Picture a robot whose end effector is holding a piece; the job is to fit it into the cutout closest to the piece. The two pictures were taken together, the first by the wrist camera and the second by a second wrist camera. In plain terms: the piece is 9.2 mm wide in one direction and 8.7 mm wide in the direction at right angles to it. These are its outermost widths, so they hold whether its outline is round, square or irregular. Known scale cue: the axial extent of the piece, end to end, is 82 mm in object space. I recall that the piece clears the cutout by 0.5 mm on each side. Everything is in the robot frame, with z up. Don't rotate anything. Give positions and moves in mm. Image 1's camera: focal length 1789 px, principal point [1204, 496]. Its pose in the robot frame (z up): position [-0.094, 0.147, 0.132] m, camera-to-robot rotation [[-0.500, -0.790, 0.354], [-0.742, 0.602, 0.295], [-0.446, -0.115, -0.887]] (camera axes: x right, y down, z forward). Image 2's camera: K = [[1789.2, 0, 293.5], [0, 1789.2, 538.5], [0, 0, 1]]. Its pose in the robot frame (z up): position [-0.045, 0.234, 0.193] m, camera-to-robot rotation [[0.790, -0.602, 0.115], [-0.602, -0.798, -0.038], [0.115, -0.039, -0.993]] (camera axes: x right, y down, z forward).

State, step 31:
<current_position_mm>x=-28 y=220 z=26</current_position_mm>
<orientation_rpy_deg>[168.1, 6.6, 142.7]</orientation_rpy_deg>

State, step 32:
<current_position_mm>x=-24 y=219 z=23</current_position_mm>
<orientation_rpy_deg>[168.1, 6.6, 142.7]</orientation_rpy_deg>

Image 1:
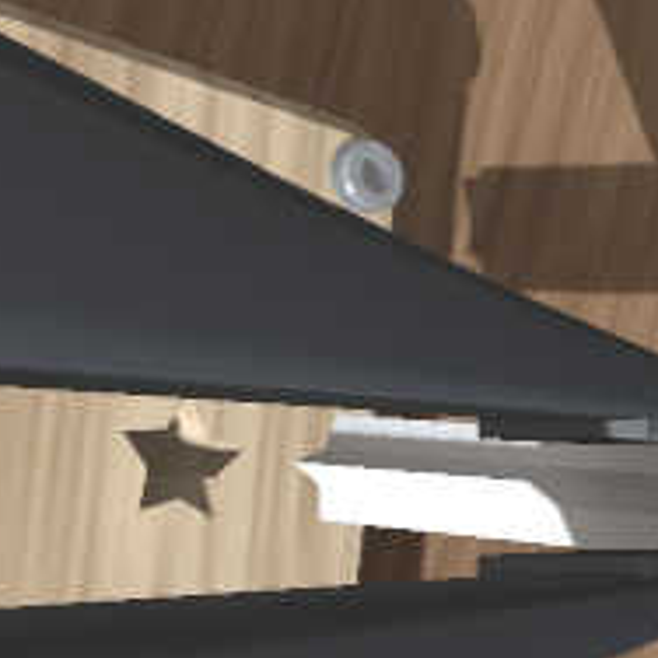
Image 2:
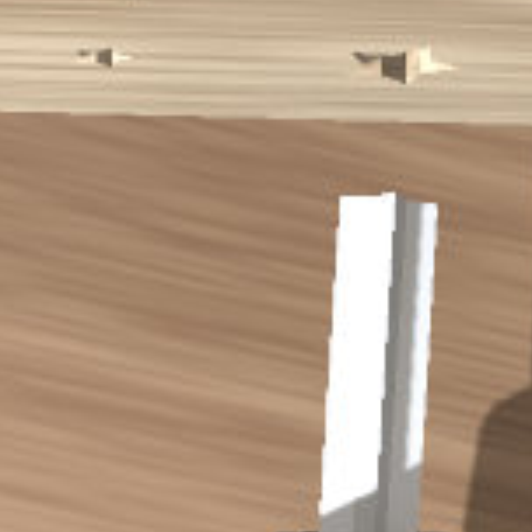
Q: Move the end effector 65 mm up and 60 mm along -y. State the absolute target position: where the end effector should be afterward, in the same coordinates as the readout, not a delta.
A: x=-24 y=159 z=88
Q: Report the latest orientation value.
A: [168.1, 6.6, 142.7]
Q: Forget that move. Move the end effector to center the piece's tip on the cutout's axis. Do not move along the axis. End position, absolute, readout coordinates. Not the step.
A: x=-24 y=219 z=30
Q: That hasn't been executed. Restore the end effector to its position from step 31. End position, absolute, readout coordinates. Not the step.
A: x=-28 y=220 z=26
